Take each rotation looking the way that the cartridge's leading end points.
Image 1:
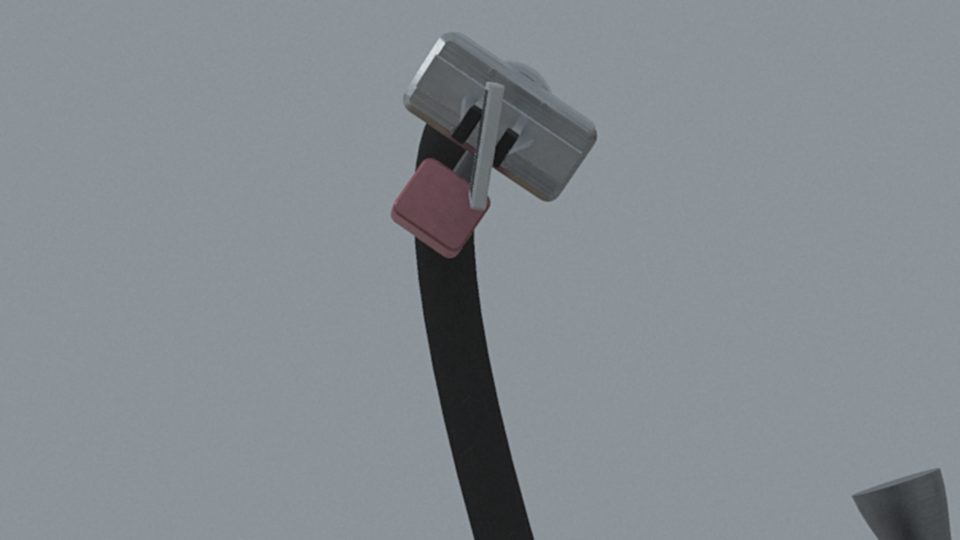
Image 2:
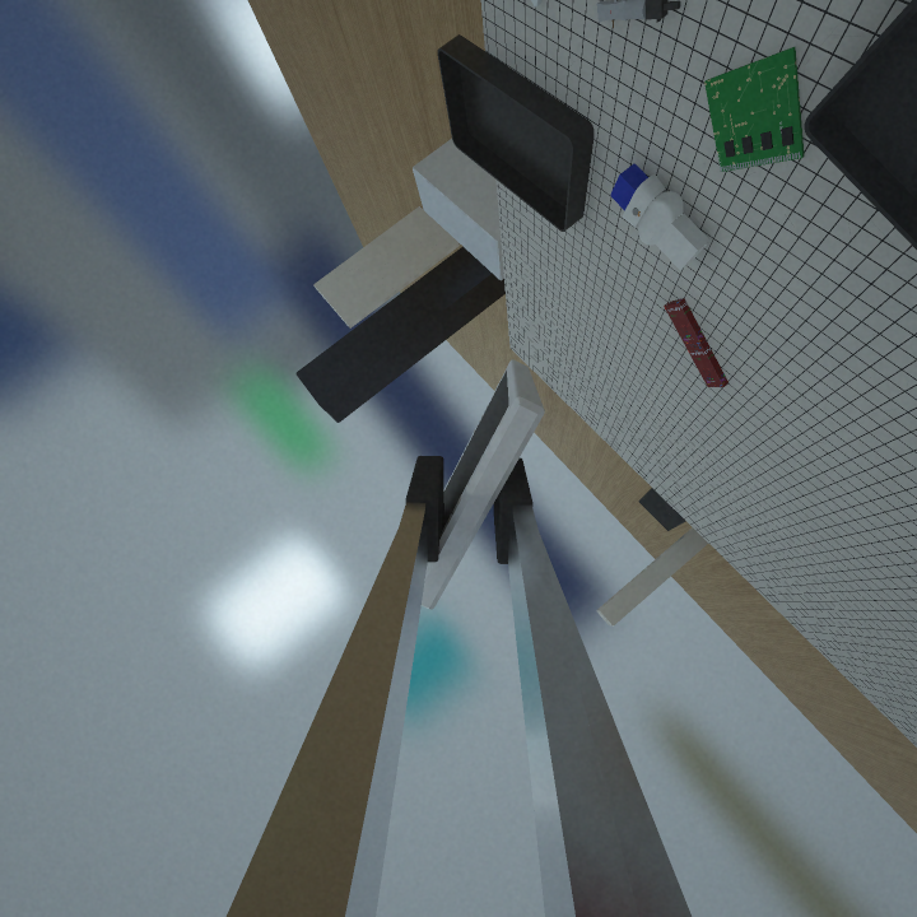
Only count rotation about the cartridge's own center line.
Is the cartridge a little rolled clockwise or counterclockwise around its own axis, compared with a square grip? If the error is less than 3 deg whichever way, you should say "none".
clockwise
